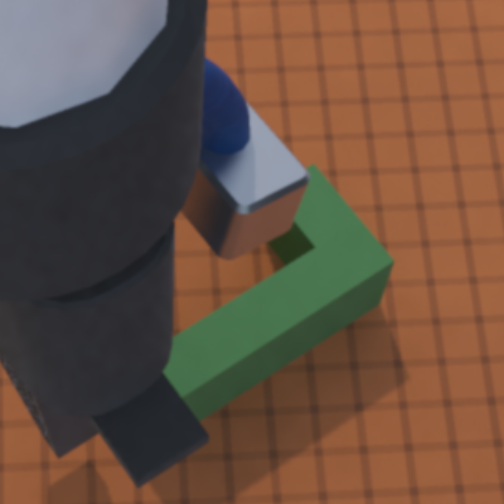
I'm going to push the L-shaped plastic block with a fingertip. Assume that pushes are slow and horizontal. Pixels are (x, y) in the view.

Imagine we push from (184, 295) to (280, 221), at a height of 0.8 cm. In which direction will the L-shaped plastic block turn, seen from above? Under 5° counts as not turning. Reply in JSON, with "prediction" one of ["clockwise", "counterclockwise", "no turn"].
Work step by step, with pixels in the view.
In the view, it goes mostly right.
The center of mass is at (273, 308). Projected to the push's height, it's at (271, 319).
The push's line passes above the center of mass.
Pushing right, above the center of mass, turns it clockwise.
Answer: {"prediction": "clockwise"}
